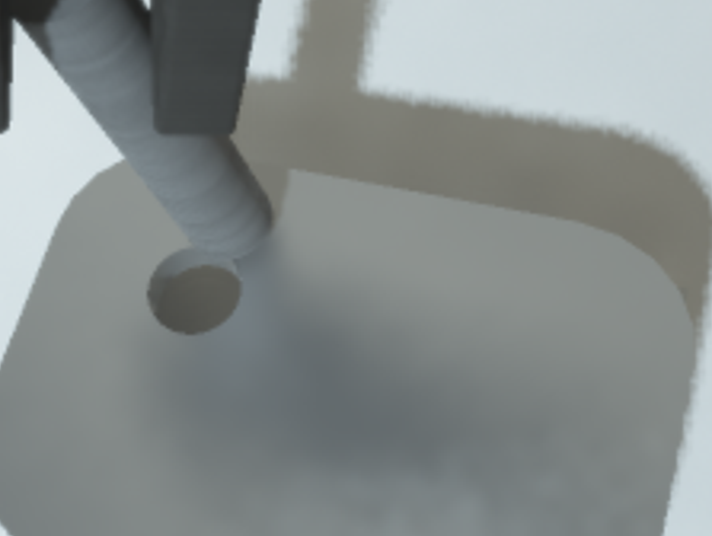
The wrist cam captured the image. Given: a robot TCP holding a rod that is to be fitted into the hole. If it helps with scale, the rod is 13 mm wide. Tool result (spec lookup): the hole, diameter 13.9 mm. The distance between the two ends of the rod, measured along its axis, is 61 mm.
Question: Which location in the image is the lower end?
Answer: (229, 219)

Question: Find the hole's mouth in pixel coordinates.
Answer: (193, 289)

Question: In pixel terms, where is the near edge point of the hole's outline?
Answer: (211, 330)

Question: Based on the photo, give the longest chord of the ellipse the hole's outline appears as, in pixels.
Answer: 96 px

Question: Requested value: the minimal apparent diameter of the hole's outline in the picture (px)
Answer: 86 px

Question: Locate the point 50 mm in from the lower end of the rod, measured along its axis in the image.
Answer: (95, 30)

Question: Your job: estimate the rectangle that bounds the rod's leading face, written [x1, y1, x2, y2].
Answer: [188, 180, 272, 260]

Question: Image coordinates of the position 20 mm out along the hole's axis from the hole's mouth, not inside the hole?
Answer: (163, 229)

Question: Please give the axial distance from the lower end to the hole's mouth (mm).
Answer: 2.0 mm

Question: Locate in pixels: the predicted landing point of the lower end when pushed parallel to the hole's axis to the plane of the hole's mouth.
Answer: (232, 225)

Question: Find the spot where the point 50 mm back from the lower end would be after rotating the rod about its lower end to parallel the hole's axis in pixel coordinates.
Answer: (150, 22)

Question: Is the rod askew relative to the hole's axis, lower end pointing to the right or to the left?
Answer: Right

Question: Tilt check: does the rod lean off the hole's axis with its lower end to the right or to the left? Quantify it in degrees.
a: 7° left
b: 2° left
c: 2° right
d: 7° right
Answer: d

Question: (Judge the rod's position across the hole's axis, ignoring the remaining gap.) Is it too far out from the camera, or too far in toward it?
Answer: Too far out from the camera, 7.1 mm.

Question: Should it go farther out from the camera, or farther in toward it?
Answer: Farther in toward the camera, 7.1 mm.

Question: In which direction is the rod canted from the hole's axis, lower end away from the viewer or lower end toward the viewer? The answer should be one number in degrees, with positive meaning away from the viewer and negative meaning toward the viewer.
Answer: -3
